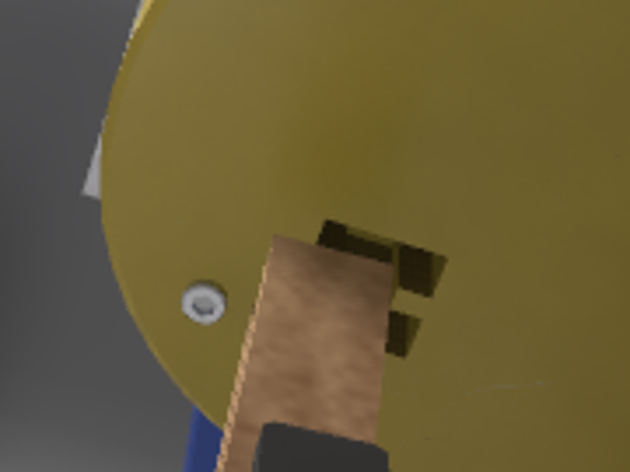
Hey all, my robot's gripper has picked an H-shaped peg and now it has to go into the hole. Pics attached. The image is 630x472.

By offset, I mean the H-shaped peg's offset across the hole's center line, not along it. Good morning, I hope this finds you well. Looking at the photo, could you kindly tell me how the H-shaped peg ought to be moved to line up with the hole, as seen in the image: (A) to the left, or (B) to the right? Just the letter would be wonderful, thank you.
B
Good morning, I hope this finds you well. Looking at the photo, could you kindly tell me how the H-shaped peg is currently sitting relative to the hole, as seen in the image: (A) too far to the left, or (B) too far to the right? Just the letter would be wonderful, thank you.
A
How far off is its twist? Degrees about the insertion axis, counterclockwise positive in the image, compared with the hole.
+3.9
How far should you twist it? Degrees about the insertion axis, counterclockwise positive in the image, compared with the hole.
-3.9
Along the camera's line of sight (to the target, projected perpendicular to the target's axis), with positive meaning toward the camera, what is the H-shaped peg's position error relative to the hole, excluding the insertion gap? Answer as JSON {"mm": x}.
{"mm": 6.0}
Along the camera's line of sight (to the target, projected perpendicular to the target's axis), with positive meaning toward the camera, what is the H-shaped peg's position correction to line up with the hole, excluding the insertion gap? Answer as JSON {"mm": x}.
{"mm": -6.0}
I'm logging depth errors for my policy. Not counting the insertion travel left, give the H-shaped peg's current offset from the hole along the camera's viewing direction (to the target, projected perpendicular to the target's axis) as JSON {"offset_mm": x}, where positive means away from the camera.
{"offset_mm": -6.0}
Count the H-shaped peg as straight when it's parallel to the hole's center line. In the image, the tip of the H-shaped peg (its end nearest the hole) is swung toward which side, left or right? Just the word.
right
